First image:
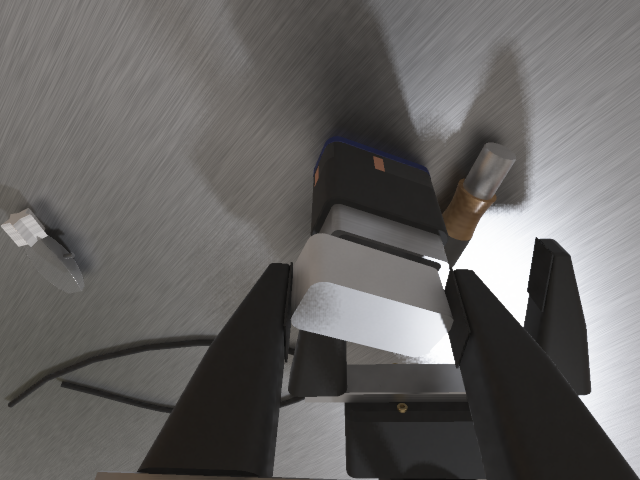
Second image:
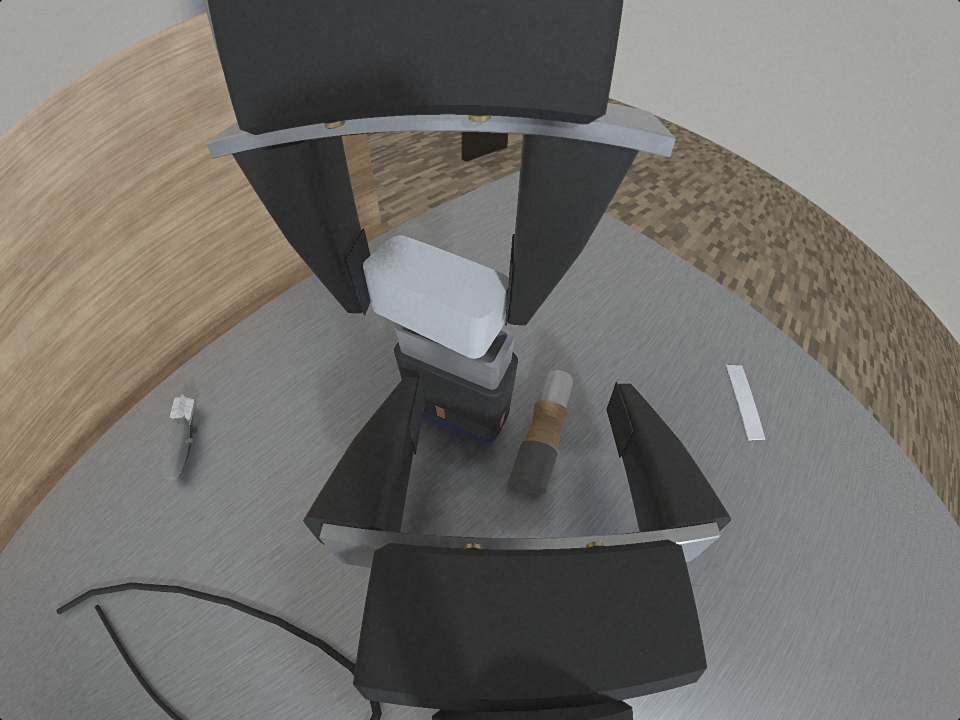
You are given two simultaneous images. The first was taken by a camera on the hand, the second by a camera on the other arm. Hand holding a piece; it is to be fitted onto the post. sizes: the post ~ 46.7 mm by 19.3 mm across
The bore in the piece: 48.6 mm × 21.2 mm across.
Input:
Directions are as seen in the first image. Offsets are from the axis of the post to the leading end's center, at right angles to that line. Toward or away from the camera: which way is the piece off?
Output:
Toward the camera
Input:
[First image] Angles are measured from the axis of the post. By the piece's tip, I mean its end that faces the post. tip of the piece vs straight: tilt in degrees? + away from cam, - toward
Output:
-2°
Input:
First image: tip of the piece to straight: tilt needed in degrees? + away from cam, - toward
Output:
+2°
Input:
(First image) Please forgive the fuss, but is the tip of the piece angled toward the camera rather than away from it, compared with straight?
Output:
Yes
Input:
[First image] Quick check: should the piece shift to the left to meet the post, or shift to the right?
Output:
It should shift to the right.
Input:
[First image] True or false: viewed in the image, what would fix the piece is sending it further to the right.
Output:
True
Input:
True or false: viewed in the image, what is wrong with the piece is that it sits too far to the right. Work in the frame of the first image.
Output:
False
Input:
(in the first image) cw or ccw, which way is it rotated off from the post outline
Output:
cw
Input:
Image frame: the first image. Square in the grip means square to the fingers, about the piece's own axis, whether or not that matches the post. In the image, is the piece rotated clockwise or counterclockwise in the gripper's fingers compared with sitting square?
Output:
clockwise
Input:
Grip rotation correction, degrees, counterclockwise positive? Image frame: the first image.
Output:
+22°
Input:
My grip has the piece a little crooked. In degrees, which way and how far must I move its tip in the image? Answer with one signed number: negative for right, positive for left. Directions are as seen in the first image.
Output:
-2°
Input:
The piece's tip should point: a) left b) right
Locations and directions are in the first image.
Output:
b
